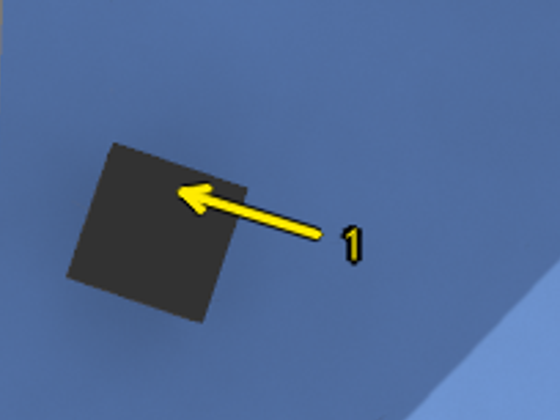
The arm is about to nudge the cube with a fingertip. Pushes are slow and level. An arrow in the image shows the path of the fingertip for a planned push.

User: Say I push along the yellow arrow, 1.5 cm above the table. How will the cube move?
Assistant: It slides, and turns counterclockwise by about 50° (seen from above).
